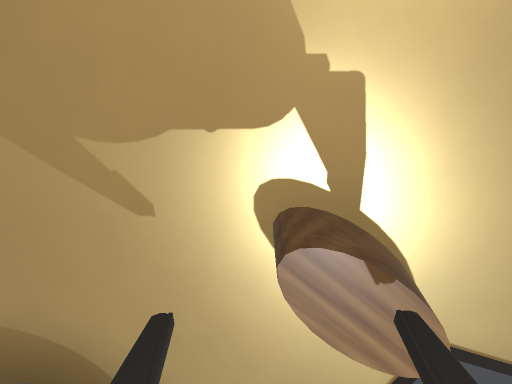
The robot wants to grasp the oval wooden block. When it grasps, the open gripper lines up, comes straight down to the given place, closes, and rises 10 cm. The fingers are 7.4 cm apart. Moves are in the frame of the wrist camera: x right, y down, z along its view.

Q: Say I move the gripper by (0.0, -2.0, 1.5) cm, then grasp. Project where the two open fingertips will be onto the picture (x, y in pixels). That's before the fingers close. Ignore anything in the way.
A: (184, 250) and (378, 248)

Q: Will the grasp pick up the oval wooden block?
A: No.

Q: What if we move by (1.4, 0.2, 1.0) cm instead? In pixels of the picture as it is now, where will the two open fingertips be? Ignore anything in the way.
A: (219, 312) and (421, 310)

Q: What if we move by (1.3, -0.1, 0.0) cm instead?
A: (213, 314) and (434, 312)

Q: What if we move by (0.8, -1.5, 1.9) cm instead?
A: (205, 261) and (393, 259)

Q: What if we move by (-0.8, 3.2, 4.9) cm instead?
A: (183, 344) and (335, 343)

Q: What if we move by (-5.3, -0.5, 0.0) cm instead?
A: (14, 301) and (236, 299)

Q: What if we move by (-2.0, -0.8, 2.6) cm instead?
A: (141, 274) and (319, 272)

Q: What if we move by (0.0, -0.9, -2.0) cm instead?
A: (155, 312) and (425, 309)

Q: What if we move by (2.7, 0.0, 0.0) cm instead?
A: (253, 317) and (473, 315)
